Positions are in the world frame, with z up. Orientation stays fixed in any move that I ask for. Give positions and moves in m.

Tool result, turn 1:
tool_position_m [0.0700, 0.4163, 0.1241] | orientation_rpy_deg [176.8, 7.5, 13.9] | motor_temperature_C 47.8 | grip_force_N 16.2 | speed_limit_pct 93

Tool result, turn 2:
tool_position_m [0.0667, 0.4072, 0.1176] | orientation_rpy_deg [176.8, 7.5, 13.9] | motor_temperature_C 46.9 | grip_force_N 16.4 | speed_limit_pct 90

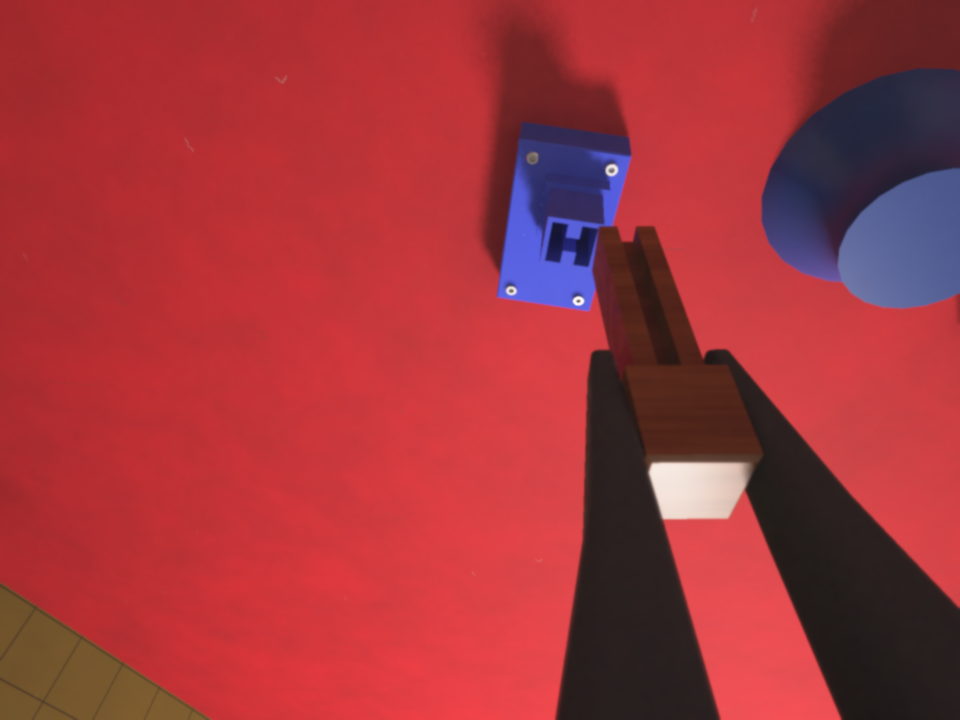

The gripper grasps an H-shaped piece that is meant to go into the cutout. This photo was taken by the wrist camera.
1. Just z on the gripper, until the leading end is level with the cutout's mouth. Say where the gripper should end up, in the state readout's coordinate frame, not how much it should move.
[0.0667, 0.4072, 0.0856]
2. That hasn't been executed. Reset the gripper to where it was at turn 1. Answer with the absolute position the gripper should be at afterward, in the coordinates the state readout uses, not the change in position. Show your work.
Now at [0.0667, 0.4072, 0.1176]
Move by [0.0033, 0.0091, 0.0065]
x: 0.0667 + 0.0033 = 0.0700
y: 0.4072 + 0.0091 = 0.4163
z: 0.1176 + 0.0065 = 0.1241
Final answer: [0.0700, 0.4163, 0.1241]
